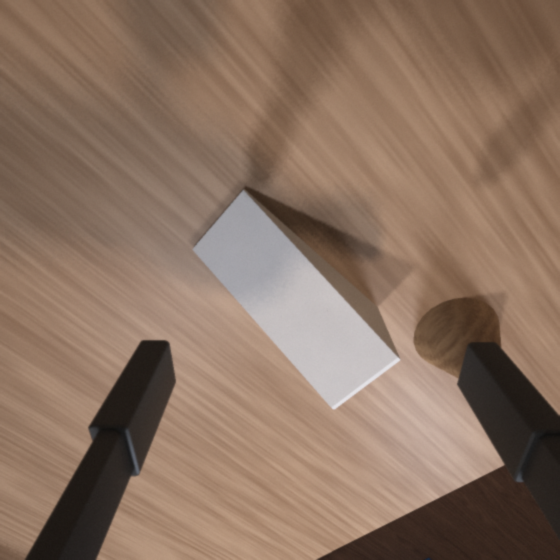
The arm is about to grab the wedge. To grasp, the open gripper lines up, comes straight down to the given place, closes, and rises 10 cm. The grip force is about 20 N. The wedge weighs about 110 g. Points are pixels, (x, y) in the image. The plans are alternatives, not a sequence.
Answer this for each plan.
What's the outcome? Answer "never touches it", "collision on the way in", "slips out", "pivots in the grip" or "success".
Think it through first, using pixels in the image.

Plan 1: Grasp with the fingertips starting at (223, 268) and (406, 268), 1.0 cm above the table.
Way in: a finger hits the wedge at (222, 283).
Answer: collision on the way in

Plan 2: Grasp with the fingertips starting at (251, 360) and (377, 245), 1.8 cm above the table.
Way in: clear.
The fingers overlap it by 1.9 cm from their tips.
Width at the pads: 4.3 cm
Once gripped, the pads press on it head-on.
Weight: about 110 g
Center of mass: (309, 308), 0.1 cm horizontally from the middle of where it's gripped
The pads can hold that.
Answer: success

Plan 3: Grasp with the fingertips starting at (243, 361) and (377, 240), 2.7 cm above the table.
Way in: clear.
The fingers overlap it by 0.7 cm from their tips.
Width at the pads: 4.3 cm
Once gripped, the pads press on it head-on.
Weight: about 110 g
Center of mass: (309, 308), 0.7 cm horizontally from the middle of where it's gripped
The pads can hold that.
Answer: success
